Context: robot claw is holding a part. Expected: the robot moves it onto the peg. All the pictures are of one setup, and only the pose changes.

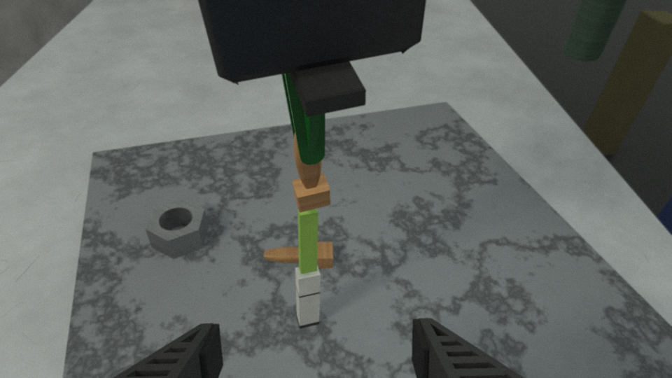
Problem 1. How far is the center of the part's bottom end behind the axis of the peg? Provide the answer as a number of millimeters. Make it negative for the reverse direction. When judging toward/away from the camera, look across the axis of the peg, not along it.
0.4
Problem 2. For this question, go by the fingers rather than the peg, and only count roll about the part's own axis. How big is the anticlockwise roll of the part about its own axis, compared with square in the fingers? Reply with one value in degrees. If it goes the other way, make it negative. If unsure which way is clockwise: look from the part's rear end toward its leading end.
0.0
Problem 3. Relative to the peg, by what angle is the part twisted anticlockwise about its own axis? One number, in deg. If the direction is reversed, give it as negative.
0.0
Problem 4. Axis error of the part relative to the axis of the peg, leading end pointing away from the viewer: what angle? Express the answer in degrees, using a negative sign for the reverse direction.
7.3
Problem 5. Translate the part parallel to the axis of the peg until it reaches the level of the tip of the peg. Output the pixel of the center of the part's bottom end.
(312, 208)

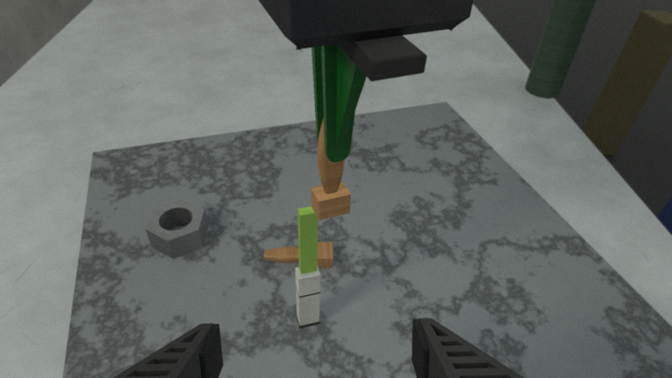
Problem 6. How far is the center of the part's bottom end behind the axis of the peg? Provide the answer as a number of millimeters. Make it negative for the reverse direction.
-6.9
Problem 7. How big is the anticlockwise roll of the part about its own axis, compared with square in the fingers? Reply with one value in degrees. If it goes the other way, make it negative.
0.0
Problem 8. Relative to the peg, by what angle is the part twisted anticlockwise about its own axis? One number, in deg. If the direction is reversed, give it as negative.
4.8
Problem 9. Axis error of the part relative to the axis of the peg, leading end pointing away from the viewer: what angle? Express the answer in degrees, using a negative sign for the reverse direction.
-5.9
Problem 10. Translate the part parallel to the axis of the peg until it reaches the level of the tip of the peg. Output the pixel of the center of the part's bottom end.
(330, 218)

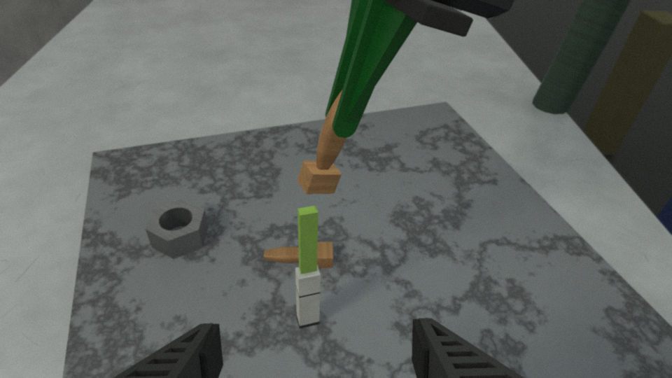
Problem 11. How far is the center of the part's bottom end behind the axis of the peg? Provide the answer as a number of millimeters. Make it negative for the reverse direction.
1.1
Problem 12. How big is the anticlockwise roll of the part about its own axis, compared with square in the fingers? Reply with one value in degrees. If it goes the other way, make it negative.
9.6
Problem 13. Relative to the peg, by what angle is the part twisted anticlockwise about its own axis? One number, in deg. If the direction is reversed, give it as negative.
9.6
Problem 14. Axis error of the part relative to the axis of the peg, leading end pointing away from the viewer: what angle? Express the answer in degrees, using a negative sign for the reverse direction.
-9.2
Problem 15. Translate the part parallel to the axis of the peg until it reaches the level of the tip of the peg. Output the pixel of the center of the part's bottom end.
(315, 207)

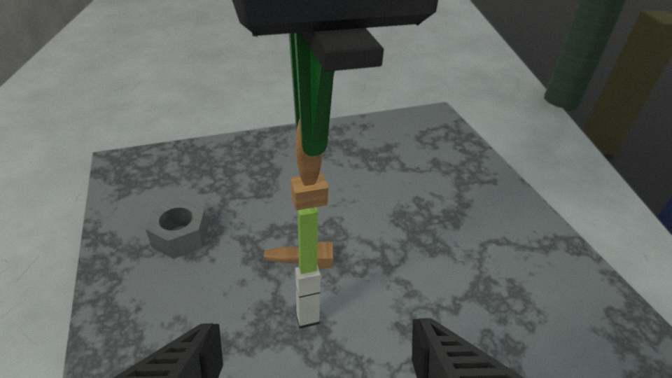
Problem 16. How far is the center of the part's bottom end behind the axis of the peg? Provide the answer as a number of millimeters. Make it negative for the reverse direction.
-2.3
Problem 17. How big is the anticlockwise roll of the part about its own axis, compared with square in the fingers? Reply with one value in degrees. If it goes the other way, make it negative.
0.0
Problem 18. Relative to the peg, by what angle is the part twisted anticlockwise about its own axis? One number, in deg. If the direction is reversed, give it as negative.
0.0
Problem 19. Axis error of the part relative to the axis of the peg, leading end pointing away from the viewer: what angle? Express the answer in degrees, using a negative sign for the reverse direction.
0.0
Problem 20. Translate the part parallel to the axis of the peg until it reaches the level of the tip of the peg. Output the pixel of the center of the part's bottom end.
(309, 211)

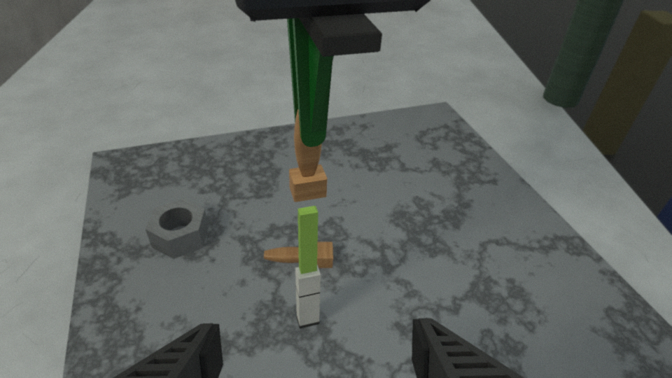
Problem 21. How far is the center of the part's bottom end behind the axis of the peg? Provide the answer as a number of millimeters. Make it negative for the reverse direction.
0.0
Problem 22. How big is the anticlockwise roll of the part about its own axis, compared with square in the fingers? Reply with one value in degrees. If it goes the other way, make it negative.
0.0
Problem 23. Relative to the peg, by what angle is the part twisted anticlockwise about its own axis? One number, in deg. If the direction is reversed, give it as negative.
0.0
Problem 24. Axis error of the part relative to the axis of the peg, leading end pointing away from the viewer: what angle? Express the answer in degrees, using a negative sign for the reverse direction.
0.0
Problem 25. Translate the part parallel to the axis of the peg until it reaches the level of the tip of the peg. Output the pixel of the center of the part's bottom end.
(307, 208)

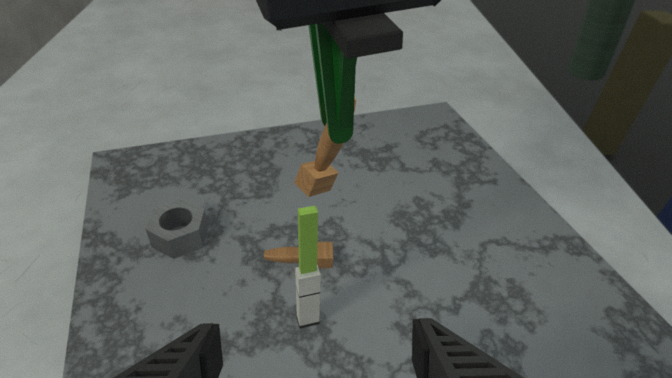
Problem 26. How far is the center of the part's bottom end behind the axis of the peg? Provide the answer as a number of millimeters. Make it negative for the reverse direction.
3.4
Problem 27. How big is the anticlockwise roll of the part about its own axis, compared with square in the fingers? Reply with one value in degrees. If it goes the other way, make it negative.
27.2
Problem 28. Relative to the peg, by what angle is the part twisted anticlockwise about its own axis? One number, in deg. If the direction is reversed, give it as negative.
27.3
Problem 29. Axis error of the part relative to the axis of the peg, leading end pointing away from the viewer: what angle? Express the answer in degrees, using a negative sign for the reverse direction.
-5.3
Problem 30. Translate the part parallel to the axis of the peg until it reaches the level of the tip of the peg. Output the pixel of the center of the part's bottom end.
(312, 204)

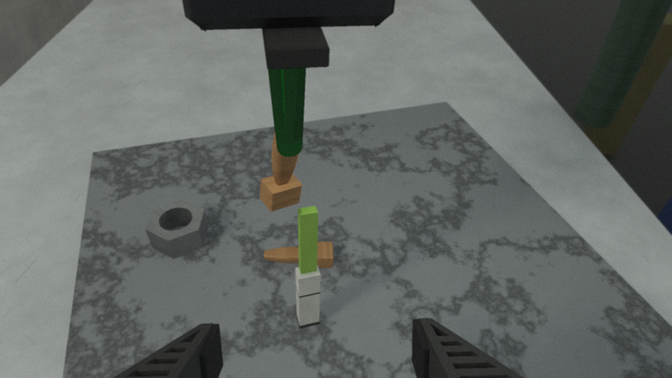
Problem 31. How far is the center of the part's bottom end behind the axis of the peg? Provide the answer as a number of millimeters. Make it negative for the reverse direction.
-3.0
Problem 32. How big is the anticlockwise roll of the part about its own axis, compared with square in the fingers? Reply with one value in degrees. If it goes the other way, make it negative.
25.0
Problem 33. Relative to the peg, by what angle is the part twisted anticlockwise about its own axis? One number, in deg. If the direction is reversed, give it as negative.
18.7
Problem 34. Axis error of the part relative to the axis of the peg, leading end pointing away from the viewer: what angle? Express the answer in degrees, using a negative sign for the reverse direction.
-1.2
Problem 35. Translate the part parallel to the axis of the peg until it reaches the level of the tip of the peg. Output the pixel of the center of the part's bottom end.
(280, 213)
